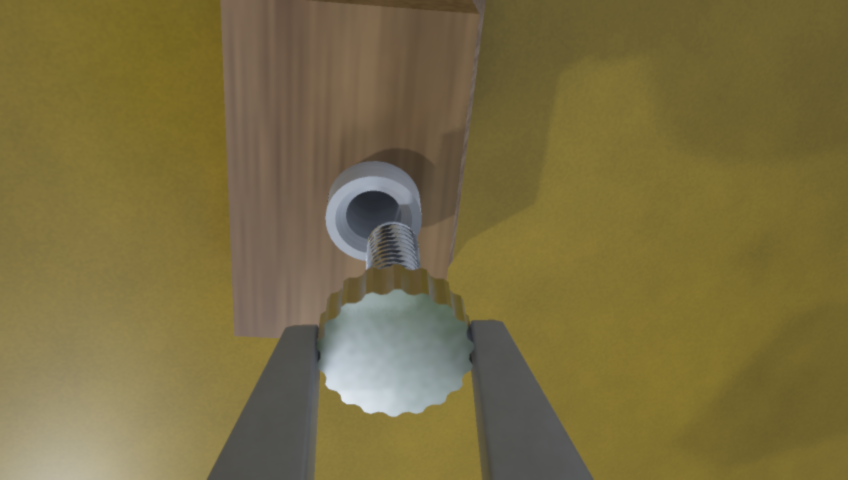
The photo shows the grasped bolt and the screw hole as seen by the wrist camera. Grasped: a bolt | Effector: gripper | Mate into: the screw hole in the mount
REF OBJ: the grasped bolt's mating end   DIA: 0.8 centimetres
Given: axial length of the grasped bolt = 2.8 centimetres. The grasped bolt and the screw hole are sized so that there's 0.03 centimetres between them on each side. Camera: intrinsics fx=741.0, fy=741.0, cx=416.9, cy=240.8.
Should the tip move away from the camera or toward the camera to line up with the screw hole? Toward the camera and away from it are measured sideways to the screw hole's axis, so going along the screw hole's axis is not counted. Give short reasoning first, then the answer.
Tip at [392, 242], screw hole at [373, 220]
Gap along the axis ≈ 1.5 mm
Pushed straight in, it lands at [392, 238]
Its miss has a component of 18.0 px away from the camera
Scale that way ≈ 5.69 px/mm
Offset = 18.0 / 5.69 = 3.2 mm
Answer: Toward
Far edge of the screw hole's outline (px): [373, 244]
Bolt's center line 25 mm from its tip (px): [395, 340]
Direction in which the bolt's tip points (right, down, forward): [-0.04, -0.49, 0.87]
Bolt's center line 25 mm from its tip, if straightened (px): [395, 340]
